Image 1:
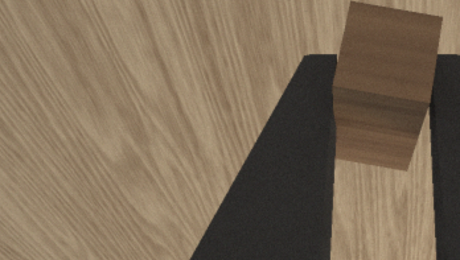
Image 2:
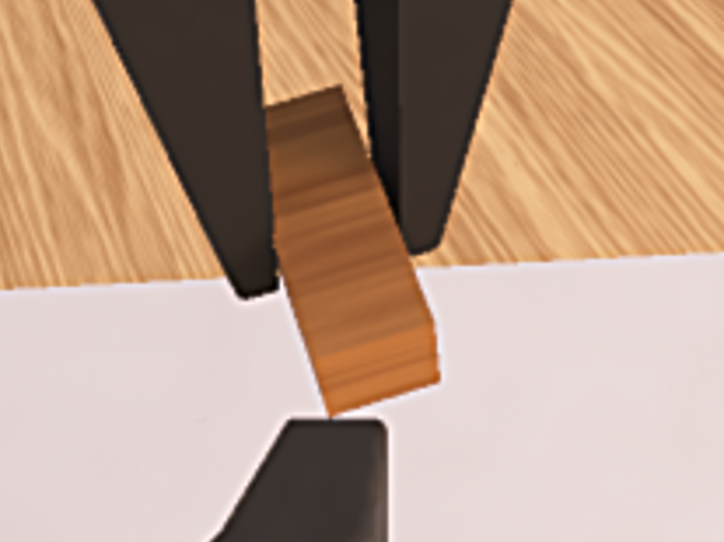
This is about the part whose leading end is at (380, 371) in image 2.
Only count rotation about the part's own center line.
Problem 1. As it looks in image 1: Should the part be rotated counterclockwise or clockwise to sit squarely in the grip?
counterclockwise
